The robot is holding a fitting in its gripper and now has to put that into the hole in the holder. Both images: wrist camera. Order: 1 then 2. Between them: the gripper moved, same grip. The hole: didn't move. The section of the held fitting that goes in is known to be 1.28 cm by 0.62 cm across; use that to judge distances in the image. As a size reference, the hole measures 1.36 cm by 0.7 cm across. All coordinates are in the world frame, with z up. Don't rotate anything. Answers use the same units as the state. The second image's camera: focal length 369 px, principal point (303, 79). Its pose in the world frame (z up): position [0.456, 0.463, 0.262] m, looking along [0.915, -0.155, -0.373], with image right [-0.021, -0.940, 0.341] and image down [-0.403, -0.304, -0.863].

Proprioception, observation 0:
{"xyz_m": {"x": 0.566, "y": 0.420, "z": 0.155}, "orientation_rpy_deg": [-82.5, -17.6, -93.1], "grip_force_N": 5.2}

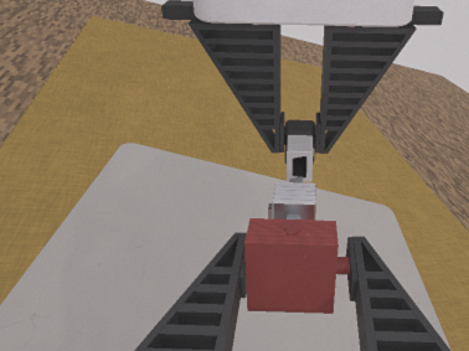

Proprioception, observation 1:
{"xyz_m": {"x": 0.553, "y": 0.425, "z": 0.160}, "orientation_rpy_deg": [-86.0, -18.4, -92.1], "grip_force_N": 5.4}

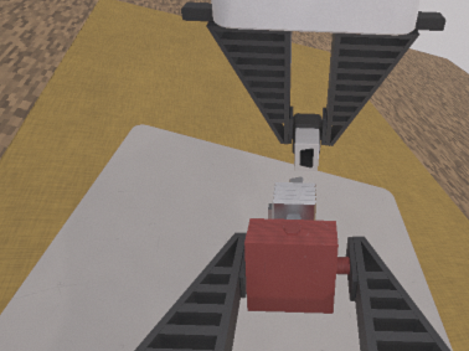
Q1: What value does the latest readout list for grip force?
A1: 5.4 N

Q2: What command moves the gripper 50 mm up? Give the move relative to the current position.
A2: {"x": 0.000, "y": 0.000, "z": 0.050}

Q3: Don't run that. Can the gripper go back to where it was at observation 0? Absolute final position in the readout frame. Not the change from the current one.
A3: {"x": 0.566, "y": 0.420, "z": 0.155}
